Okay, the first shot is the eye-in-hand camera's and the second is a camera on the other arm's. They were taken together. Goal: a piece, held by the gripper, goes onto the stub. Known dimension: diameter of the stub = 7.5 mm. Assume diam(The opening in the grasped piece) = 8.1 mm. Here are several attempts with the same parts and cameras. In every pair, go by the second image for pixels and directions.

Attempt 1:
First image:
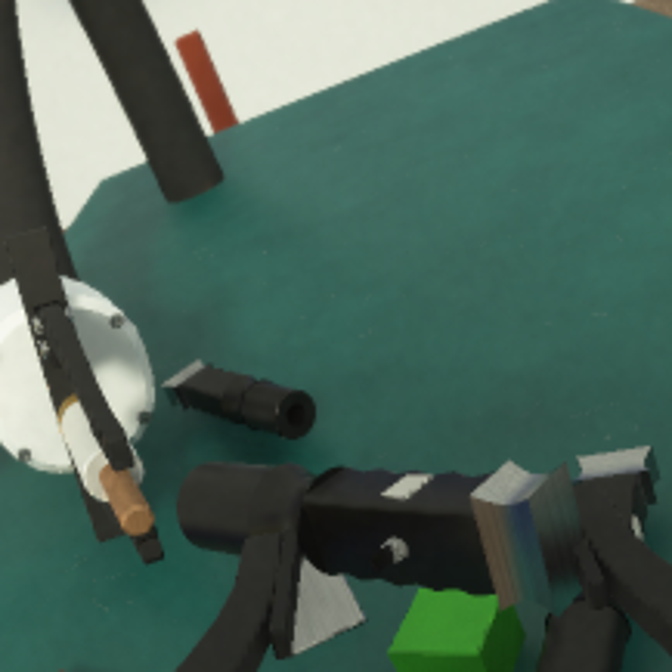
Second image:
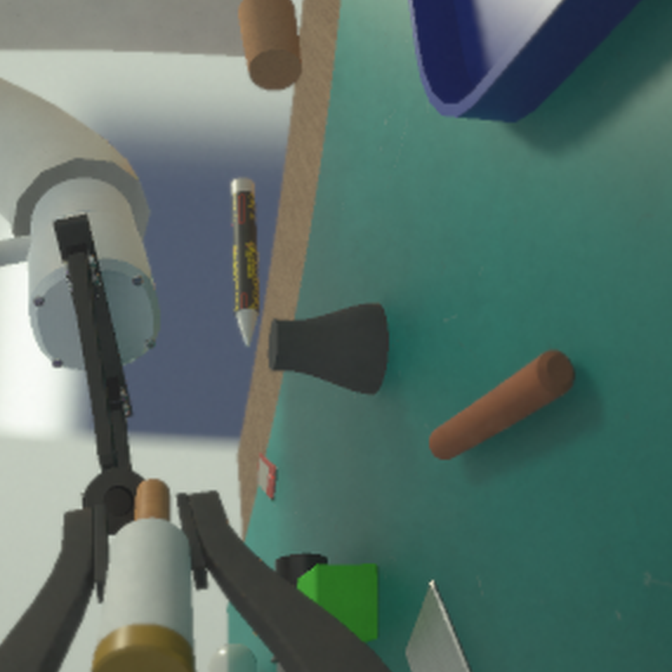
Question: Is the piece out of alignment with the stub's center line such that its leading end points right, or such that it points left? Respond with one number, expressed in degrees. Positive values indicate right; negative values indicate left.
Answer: 3
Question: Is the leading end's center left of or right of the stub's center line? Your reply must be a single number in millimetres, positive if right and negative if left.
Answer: -8
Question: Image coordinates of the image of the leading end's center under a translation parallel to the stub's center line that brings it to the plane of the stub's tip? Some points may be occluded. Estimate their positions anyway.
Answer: (112, 544)
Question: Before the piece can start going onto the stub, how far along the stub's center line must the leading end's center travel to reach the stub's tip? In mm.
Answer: 24 mm

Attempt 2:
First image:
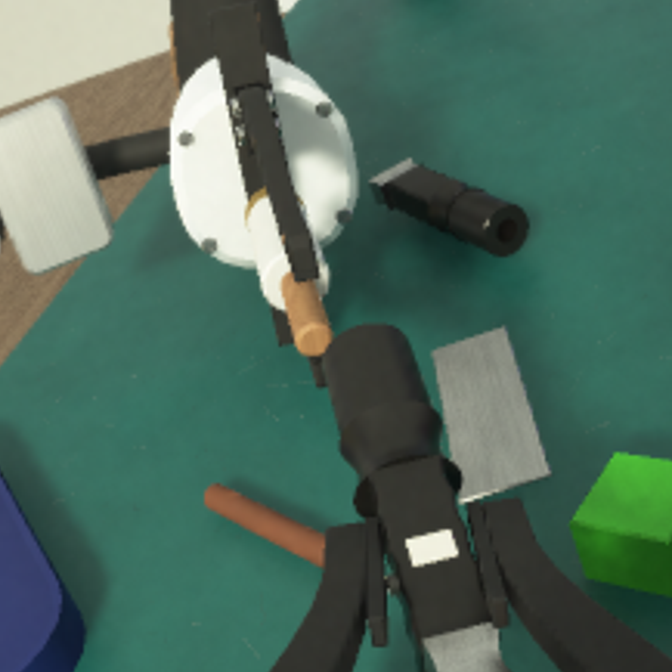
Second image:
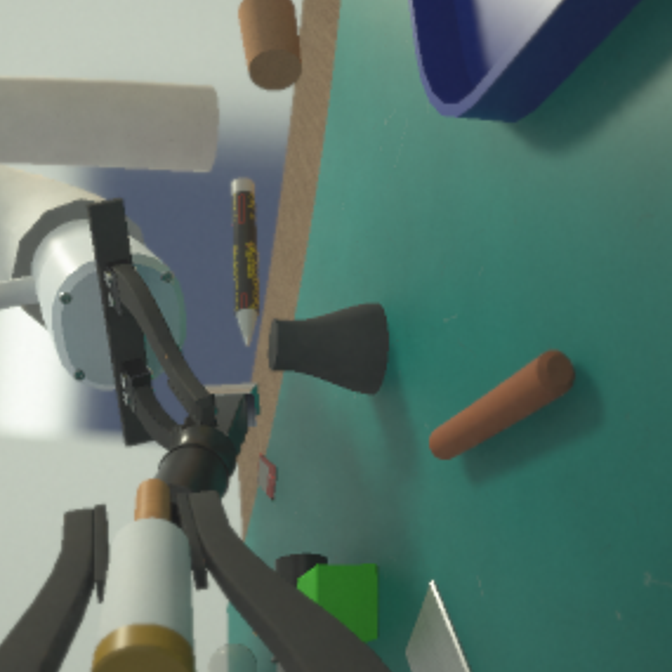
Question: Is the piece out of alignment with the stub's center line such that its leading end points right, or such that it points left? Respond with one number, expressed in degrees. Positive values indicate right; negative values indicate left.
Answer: -14
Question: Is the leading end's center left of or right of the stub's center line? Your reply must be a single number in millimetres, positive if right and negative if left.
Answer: 5
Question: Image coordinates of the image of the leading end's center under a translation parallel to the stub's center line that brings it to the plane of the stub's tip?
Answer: (173, 524)
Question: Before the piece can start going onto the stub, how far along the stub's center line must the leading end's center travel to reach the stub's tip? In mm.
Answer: 3 mm

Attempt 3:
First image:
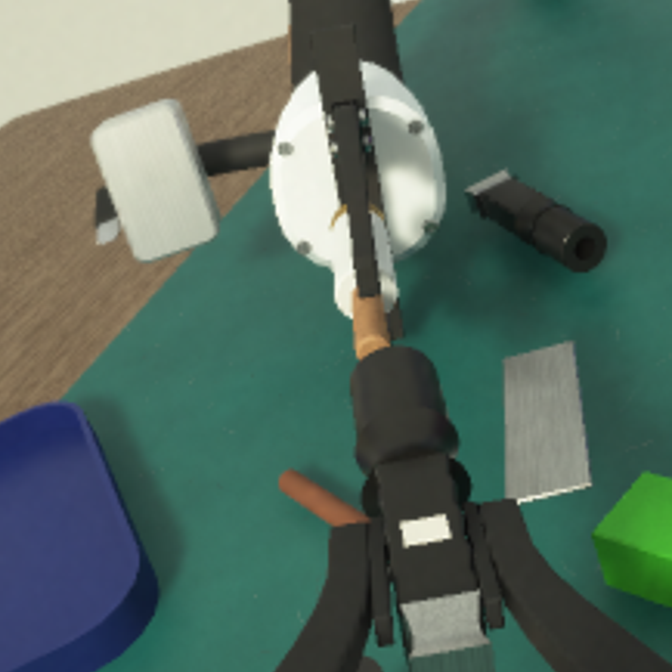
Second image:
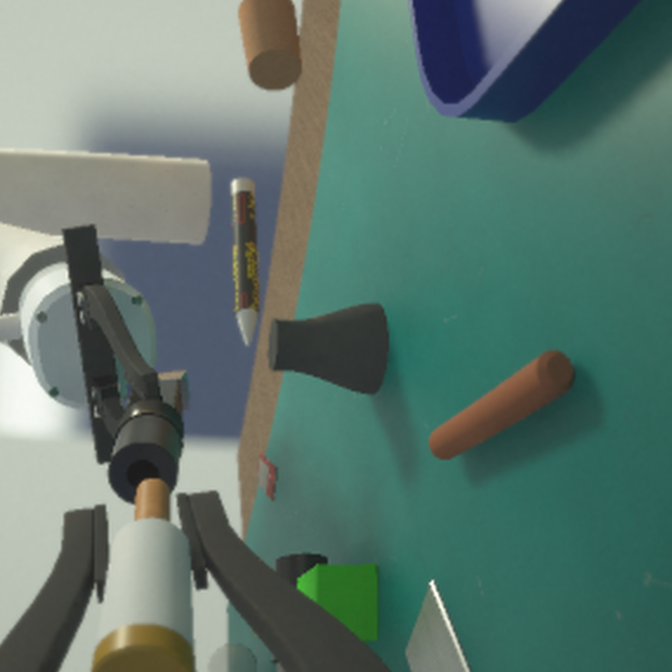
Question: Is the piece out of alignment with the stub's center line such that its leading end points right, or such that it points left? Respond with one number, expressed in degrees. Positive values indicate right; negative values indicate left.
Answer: -3
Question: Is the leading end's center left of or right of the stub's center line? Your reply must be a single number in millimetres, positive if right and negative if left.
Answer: -3
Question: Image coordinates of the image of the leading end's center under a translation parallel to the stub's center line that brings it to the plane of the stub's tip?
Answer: (140, 507)
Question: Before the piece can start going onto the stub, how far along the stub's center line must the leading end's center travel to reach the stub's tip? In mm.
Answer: 18 mm

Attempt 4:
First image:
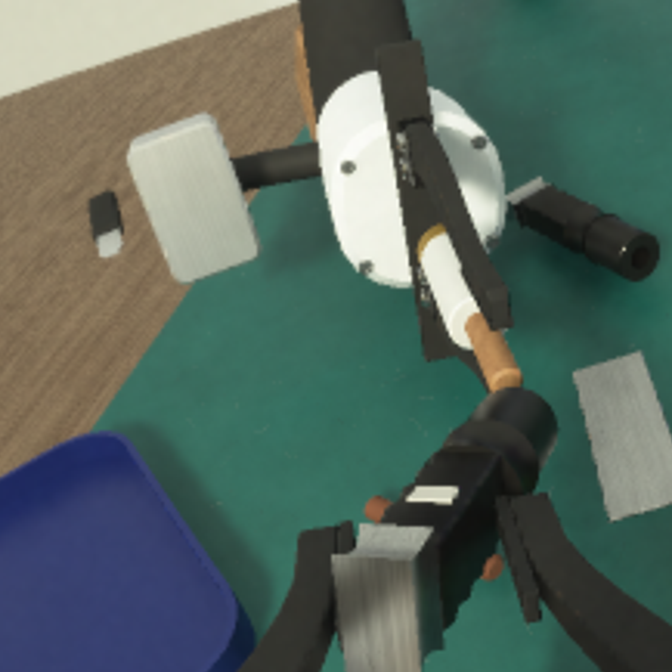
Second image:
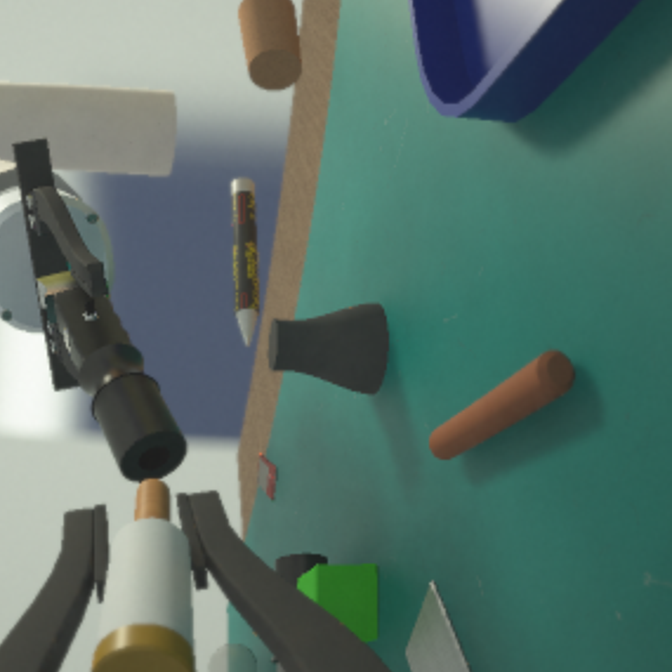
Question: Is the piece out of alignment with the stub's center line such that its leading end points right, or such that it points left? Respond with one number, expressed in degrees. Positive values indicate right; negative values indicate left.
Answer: 21
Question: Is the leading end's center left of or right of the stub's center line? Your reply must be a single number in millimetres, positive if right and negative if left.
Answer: 0
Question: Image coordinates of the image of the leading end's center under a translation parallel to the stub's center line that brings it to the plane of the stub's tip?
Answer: (153, 483)
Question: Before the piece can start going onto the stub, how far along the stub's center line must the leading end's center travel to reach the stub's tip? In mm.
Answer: 15 mm

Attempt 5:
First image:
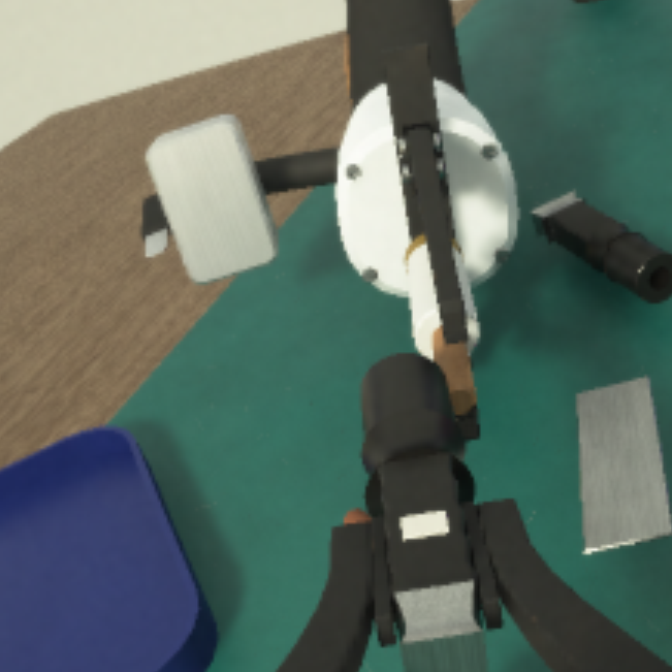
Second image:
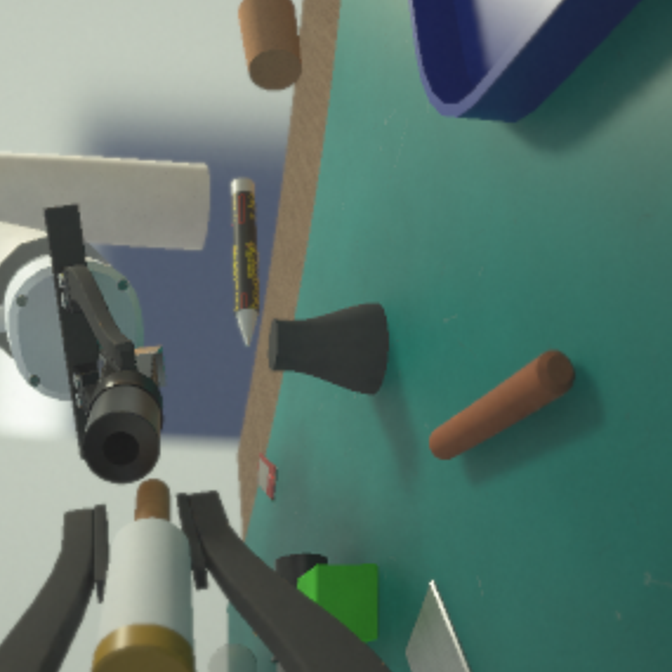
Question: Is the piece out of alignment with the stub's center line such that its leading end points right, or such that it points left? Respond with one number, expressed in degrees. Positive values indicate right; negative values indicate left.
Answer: 0
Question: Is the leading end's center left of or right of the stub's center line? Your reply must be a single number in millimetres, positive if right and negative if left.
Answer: -8
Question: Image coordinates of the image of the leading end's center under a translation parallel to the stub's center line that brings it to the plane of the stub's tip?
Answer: (120, 452)
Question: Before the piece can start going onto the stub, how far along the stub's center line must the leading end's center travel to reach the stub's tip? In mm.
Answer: 2 mm
